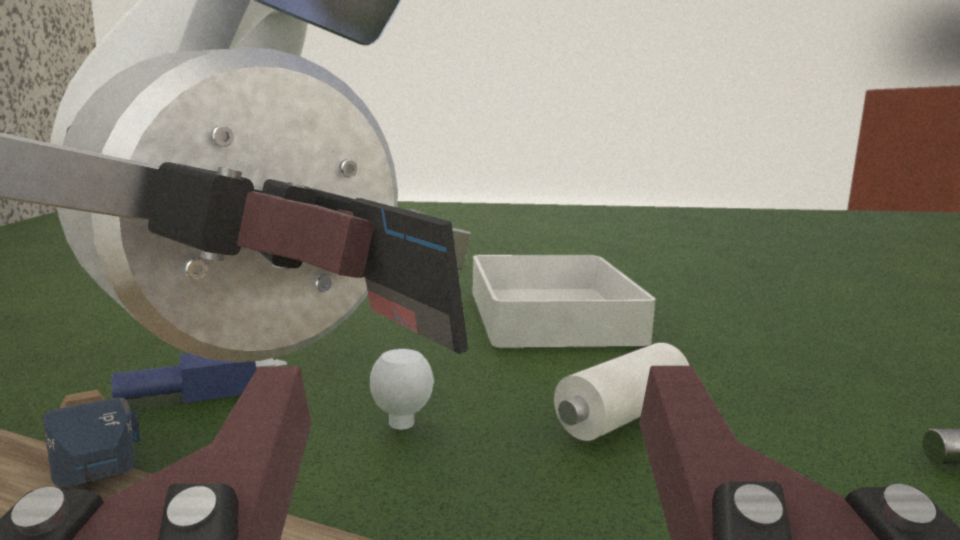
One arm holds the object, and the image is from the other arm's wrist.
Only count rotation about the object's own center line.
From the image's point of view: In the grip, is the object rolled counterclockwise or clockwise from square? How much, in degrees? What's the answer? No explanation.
counterclockwise, 25 degrees
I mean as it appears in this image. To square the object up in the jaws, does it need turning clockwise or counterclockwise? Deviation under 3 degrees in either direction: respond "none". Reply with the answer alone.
clockwise
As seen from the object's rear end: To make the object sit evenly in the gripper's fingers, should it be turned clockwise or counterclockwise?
counterclockwise
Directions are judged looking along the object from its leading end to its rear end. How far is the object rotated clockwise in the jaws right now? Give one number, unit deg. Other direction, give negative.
-25
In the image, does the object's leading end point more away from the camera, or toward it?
toward
